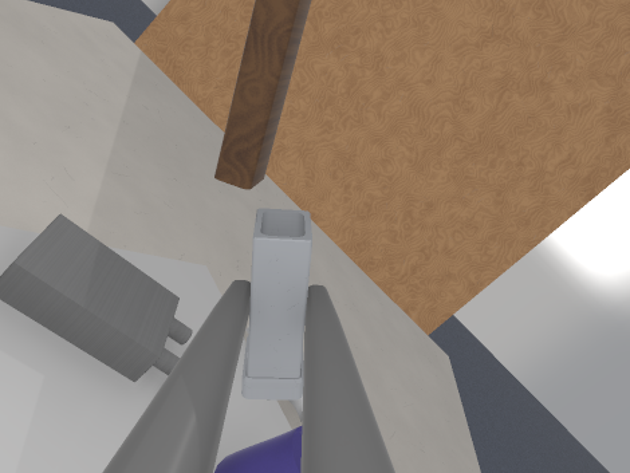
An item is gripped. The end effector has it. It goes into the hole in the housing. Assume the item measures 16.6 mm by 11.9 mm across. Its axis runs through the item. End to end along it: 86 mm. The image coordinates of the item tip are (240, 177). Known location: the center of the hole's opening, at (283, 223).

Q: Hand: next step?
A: Tilt the item's tail end 11 degrees to the left, pivoting on its tip. Roll it 16 degrees anticlockwise, as seen from its tail end. Move the item 14.0 mm to the right and 9.1 mm toward the viewer. Then guide it straight in.
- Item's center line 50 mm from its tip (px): (280, 14)
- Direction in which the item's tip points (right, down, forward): [-0.29, 0.90, 0.32]
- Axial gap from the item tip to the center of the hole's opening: 10.7 mm
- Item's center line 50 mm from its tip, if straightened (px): (245, 7)
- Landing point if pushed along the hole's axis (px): (239, 209)
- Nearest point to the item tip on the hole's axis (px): (285, 191)
